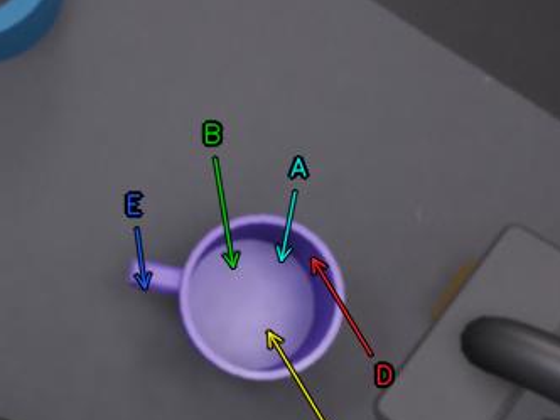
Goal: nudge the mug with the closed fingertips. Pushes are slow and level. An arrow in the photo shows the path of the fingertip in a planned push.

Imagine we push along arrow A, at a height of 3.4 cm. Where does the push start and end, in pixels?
From [295, 191] to [281, 260]

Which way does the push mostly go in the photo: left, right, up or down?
down

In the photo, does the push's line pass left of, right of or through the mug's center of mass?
Right of it

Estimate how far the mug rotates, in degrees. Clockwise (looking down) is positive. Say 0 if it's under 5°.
21
